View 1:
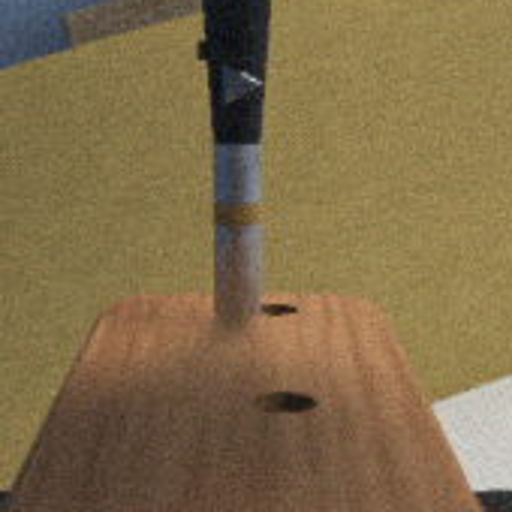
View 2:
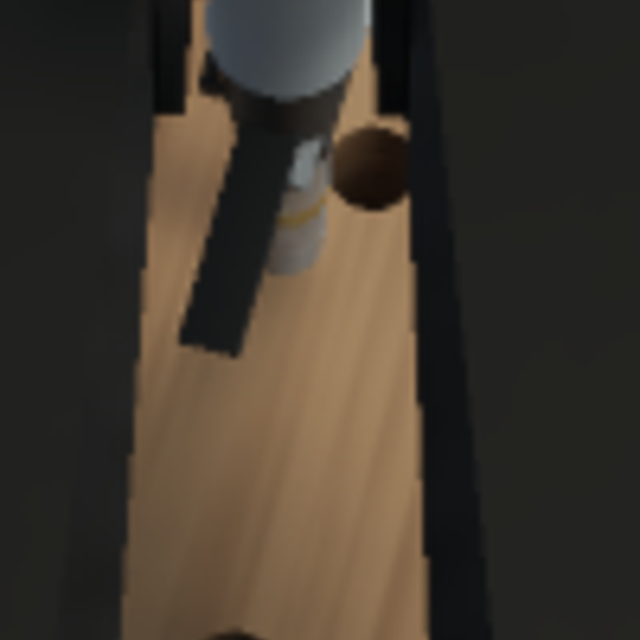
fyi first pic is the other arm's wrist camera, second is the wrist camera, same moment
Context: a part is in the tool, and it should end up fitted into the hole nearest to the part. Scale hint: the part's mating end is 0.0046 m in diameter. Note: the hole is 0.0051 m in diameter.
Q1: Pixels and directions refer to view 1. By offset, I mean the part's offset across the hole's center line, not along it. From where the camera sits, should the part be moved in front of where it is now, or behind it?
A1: behind
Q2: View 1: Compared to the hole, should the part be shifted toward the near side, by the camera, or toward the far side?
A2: Toward the far side, 5.6 mm.
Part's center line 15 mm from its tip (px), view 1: (236, 158)
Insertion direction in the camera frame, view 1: [0.00, 0.97, 0.26]
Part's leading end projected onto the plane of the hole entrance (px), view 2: (282, 243)
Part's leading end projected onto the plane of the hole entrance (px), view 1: (236, 323)
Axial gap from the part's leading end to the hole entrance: 1.1 mm
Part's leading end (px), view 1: (236, 312)
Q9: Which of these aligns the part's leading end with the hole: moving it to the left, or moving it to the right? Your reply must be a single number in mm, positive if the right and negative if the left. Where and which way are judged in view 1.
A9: +3.7
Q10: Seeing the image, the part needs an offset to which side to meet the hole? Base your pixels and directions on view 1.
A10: The right
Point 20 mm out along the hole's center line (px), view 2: (388, 33)
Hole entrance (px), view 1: (273, 309)
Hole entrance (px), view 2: (372, 168)
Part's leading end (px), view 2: (282, 237)
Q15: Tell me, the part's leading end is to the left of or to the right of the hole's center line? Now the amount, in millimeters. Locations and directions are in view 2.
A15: 4.7 mm left
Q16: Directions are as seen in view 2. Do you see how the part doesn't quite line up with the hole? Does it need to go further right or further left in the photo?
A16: It needs to go further right.
